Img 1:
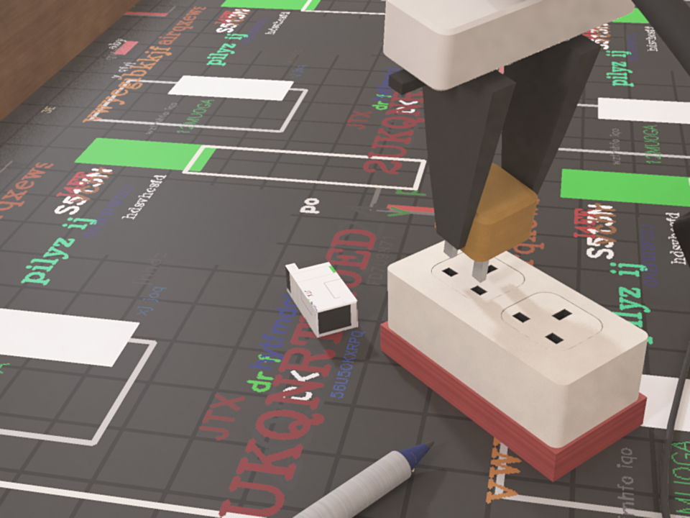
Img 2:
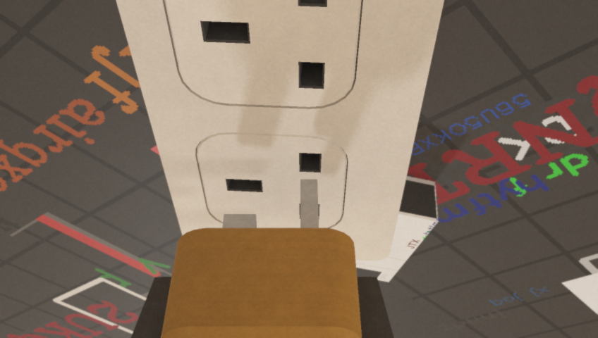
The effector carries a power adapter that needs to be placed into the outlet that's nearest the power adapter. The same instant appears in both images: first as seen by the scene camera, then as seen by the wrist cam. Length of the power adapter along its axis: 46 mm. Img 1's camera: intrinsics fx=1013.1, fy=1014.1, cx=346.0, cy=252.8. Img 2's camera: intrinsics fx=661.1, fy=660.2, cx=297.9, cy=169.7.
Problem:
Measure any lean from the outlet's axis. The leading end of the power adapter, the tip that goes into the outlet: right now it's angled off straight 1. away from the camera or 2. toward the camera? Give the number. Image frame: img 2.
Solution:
1
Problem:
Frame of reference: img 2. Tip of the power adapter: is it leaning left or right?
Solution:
Left.
